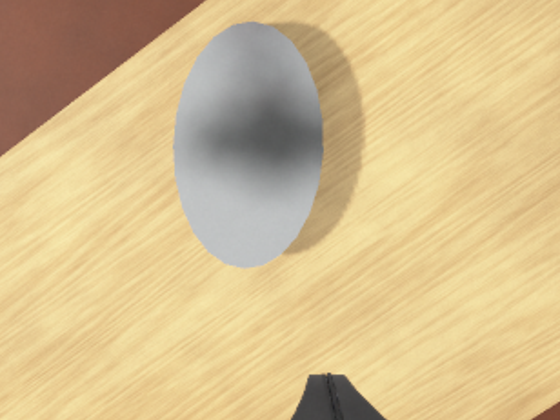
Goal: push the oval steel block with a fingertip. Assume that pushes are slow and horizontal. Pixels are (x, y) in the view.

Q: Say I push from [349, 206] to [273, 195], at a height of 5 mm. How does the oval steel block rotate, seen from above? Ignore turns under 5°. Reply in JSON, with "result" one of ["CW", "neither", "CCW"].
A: {"result": "CW"}
